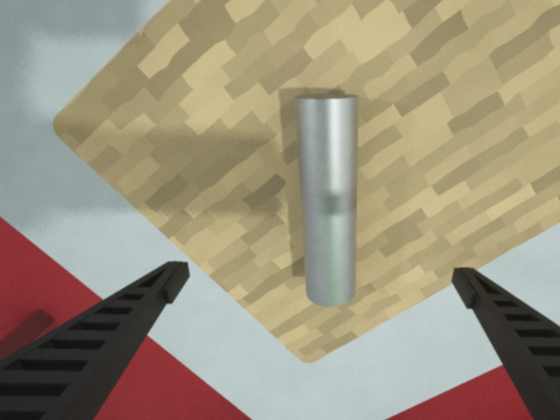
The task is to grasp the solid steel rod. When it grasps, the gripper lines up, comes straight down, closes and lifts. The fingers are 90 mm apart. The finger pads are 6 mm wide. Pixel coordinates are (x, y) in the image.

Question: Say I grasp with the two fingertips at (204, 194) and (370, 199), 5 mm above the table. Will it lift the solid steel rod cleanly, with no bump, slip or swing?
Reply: Yes
